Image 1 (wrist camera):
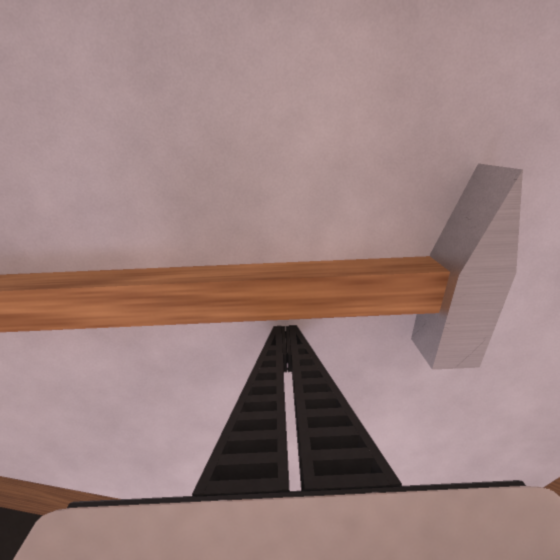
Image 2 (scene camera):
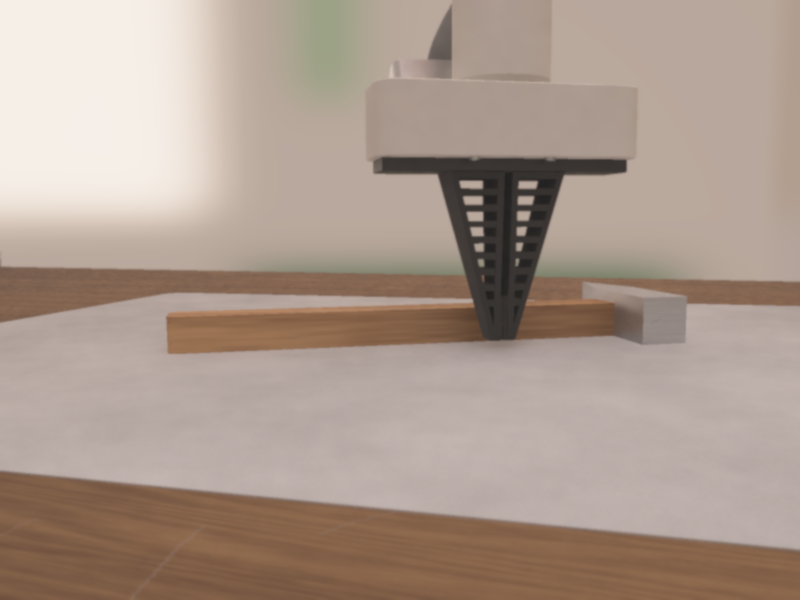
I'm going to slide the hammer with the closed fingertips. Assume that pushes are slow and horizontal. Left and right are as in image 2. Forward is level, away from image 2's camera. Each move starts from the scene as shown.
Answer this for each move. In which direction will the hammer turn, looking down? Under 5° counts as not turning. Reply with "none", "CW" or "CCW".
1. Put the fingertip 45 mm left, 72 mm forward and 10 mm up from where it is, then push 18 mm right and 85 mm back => CCW
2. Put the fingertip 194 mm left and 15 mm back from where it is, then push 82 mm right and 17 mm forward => none
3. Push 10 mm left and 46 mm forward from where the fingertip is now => CW
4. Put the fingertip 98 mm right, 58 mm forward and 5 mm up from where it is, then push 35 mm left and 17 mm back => none
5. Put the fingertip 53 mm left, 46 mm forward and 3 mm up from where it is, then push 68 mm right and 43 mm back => CCW
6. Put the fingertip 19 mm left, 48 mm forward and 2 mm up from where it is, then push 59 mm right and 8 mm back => CCW
